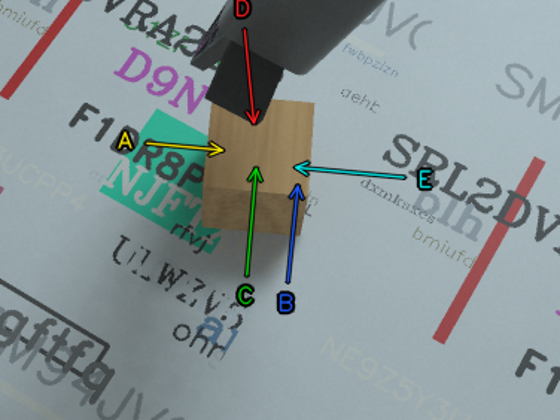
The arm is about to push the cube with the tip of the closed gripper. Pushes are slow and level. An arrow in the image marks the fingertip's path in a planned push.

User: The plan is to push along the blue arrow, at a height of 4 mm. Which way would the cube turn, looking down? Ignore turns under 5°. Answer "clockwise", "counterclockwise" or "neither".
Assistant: counterclockwise
